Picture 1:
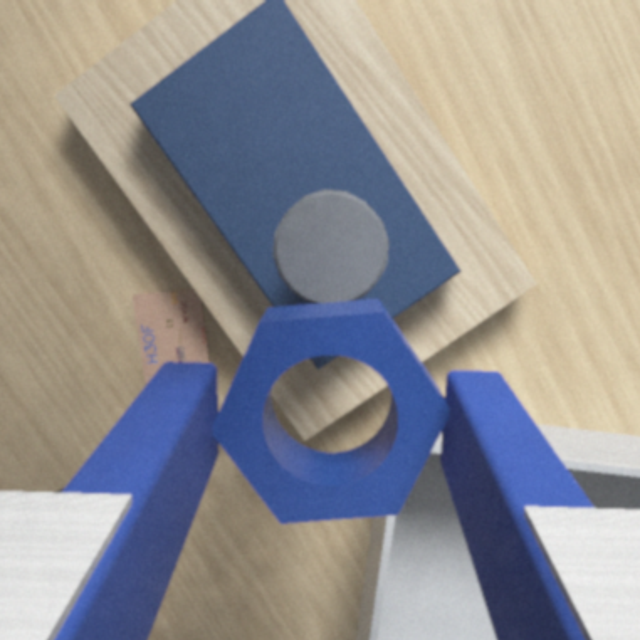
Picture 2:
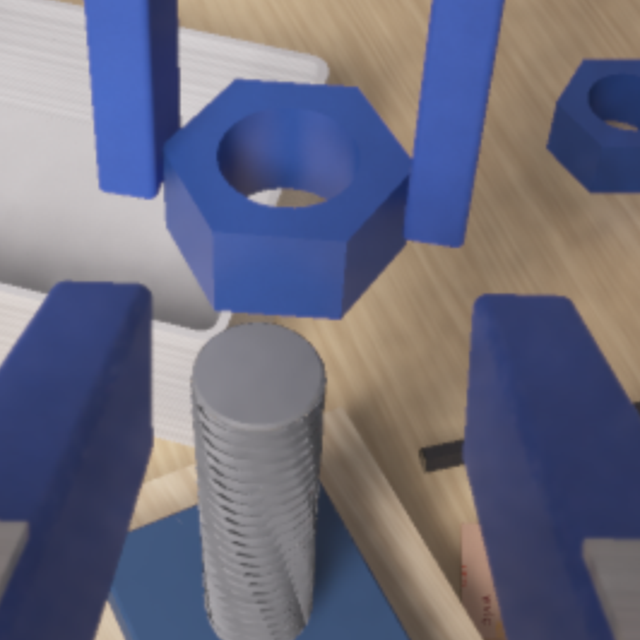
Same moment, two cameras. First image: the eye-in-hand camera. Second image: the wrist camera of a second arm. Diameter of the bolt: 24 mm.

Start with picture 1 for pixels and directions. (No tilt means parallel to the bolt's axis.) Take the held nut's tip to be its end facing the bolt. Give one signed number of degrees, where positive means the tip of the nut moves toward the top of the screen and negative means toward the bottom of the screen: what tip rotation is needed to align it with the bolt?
-2
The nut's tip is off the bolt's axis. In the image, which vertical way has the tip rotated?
Up
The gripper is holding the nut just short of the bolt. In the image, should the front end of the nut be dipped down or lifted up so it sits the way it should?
down
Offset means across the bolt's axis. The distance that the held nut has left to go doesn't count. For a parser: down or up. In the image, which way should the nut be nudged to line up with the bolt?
up
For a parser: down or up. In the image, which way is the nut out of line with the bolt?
down
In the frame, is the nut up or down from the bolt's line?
It's down from the line in the frame.
